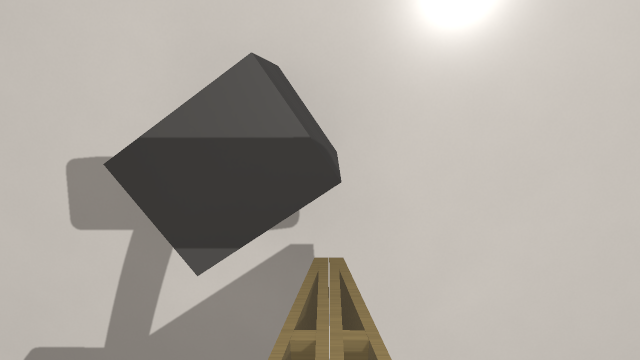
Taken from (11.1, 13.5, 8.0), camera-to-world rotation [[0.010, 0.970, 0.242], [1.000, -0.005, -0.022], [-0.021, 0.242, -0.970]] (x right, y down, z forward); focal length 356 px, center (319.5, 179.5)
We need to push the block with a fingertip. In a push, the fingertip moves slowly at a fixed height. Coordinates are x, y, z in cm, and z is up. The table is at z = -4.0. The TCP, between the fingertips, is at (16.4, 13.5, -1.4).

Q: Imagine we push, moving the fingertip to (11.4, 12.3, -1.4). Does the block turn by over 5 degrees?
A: Yes

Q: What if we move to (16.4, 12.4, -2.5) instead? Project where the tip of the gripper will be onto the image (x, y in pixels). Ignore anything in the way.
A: (295, 263)

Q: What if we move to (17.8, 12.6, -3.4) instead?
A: (304, 285)

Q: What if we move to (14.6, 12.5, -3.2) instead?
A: (297, 203)
